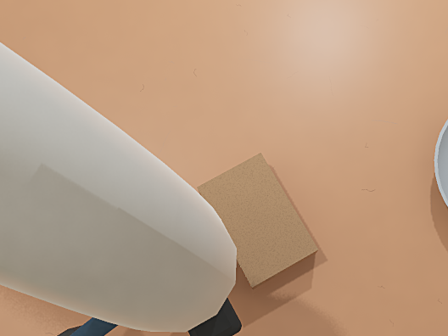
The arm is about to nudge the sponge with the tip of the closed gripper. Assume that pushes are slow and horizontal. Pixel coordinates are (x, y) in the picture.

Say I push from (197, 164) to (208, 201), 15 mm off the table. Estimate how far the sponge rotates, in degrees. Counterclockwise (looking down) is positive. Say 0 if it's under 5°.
11

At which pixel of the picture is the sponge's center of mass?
(256, 220)

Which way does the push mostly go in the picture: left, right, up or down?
down
